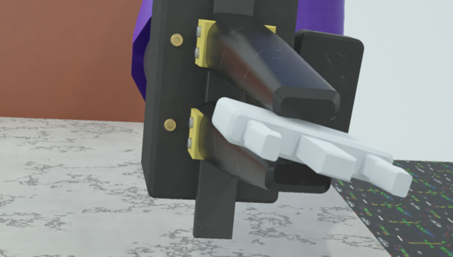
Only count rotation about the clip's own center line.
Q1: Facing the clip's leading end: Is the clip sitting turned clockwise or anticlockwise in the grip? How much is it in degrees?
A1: Clockwise, 12 deg
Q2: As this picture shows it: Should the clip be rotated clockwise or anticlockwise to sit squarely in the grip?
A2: Anticlockwise
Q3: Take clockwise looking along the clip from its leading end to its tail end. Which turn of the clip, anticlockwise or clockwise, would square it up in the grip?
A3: Anticlockwise
